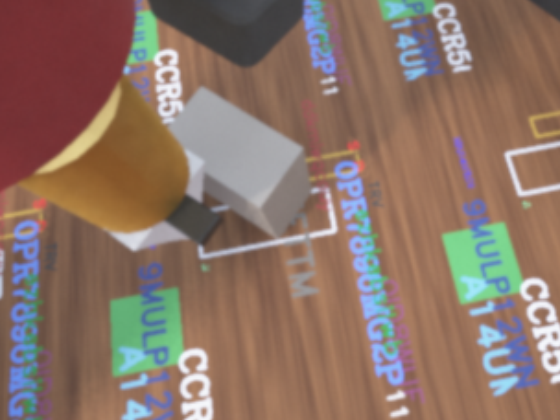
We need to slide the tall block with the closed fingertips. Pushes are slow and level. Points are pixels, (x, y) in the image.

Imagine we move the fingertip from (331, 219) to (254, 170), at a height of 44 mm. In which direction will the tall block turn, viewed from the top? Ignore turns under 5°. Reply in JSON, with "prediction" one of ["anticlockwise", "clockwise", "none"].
{"prediction": "none"}
